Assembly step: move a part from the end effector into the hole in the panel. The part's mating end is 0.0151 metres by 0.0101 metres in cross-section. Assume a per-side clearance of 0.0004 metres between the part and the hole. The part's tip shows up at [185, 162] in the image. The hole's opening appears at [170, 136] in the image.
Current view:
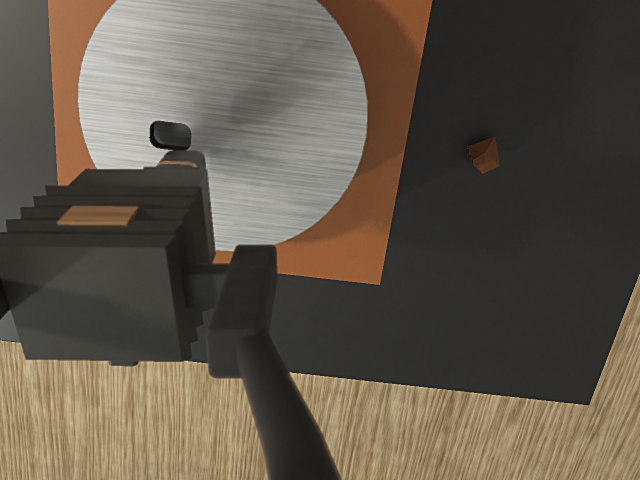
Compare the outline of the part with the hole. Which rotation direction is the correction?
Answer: Clockwise
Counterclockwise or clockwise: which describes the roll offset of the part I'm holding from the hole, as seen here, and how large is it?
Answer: Counterclockwise, 7.2°.
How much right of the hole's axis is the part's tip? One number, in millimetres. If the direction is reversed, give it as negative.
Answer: 8.1
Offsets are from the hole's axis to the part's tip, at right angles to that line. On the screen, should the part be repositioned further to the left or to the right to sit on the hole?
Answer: It should be repositioned further to the left.
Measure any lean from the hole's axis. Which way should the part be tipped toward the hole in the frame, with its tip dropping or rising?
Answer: dropping
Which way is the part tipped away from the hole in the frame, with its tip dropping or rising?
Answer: rising
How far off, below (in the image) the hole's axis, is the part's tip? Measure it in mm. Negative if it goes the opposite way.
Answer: 6.9
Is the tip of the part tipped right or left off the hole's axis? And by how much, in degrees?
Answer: 1.3 degrees right
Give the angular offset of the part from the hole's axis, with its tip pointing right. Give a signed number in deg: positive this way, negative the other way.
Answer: 1.3
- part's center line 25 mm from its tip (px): [168, 189]
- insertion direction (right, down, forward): [0.01, -0.39, 0.92]
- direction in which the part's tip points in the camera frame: [0.03, -0.47, 0.88]
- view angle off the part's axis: 24.9 degrees
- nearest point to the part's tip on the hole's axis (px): [161, 144]
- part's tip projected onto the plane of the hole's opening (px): [192, 153]
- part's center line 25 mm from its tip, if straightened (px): [169, 183]
